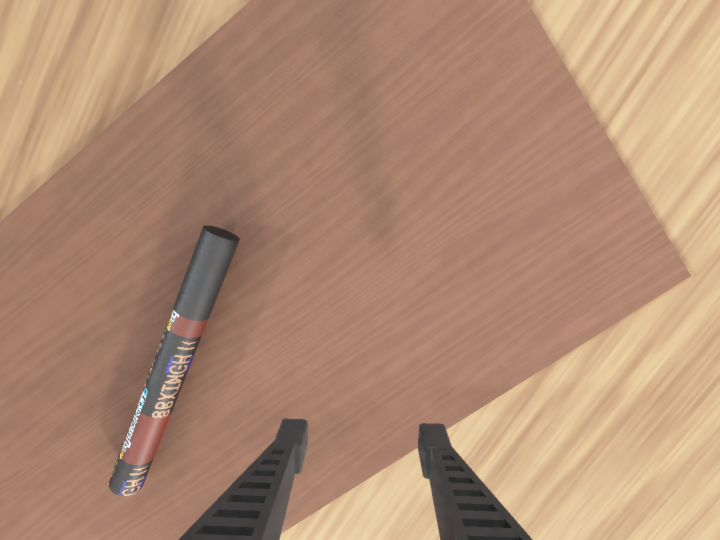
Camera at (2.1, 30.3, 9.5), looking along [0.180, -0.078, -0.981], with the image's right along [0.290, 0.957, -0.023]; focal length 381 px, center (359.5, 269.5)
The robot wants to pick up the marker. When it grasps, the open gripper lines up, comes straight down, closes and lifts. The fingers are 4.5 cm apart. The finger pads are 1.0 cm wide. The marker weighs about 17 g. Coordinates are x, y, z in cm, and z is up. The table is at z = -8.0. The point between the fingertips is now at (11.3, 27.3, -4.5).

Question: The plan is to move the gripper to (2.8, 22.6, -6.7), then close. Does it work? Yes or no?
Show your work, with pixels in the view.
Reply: Open fingertips: (154, 260) and (257, 263)
Their height above the table: 1.3 cm
Way in: clear.
The fingers overlap it by 0.3 cm from their tips.
They meet a corner or a slope.
That's too steep for friction to hold.
Answer: No

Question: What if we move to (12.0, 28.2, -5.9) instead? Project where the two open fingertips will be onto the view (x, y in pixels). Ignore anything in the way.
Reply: (337, 421) and (437, 425)

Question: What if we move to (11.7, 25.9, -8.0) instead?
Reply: (294, 404) and (384, 407)

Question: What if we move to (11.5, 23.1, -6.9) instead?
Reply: (235, 426) and (328, 429)

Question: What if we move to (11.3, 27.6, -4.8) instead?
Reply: (317, 426) and (425, 429)
